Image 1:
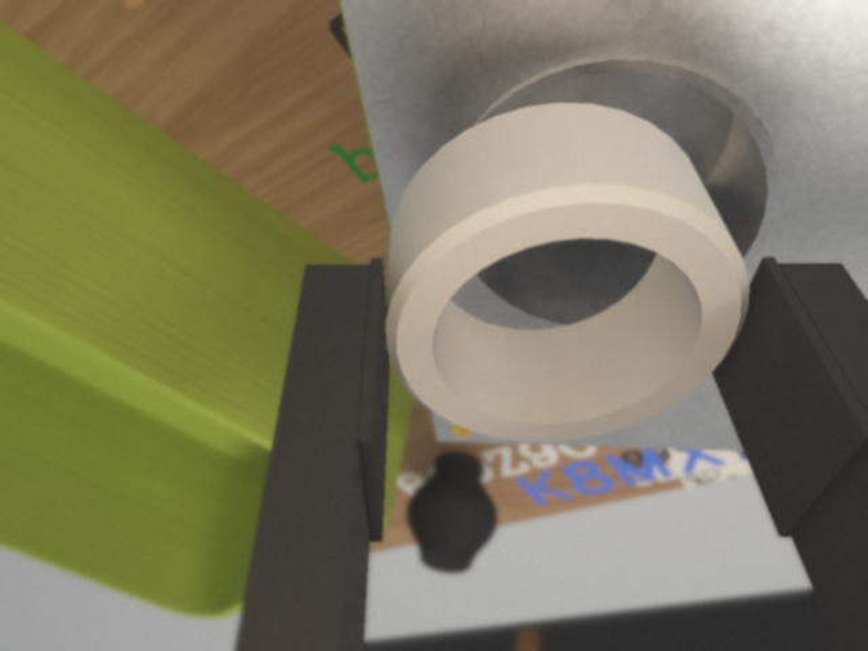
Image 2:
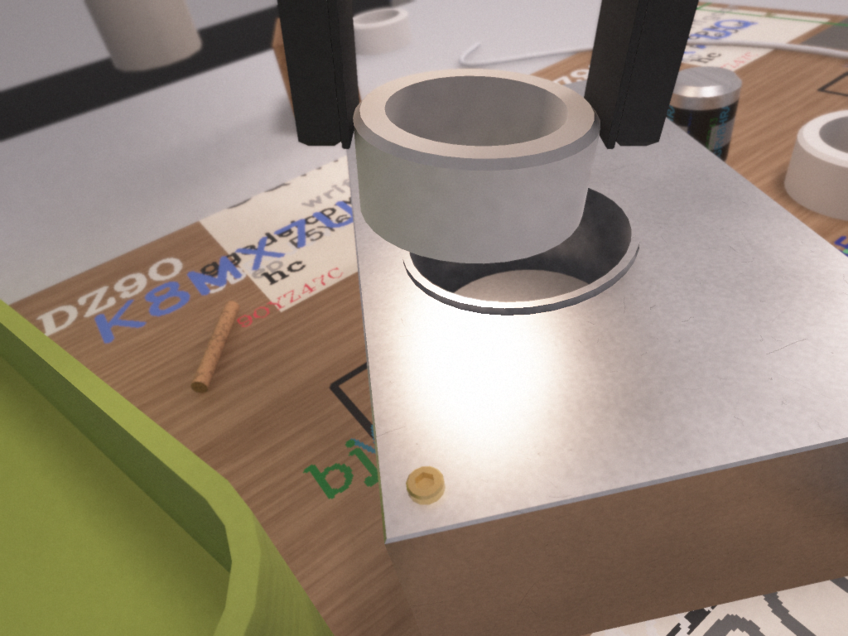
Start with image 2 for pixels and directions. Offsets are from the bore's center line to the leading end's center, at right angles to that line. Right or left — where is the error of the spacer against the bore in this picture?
Left
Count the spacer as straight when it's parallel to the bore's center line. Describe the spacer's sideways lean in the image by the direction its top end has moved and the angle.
Right, 9.0°
